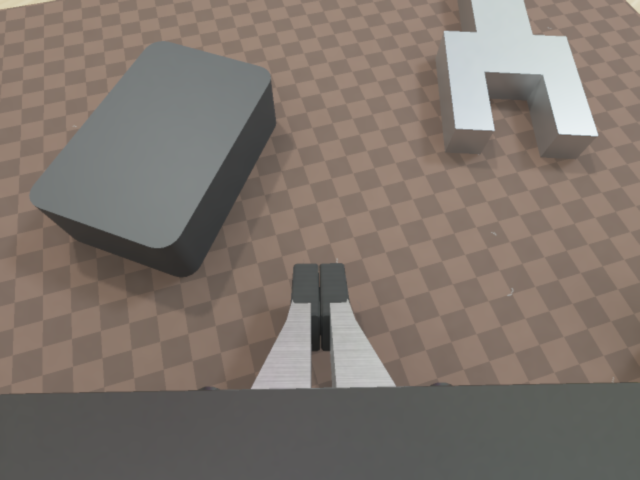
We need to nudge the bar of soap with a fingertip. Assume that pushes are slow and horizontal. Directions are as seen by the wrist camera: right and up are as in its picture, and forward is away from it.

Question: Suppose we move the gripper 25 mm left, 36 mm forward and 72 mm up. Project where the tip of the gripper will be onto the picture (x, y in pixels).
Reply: (253, 84)

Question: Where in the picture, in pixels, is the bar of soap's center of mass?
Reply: (171, 151)

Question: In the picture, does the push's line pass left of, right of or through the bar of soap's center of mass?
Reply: Right of it

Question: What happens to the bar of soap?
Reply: It slides, and turns counterclockwise by about 20° (seen from above).
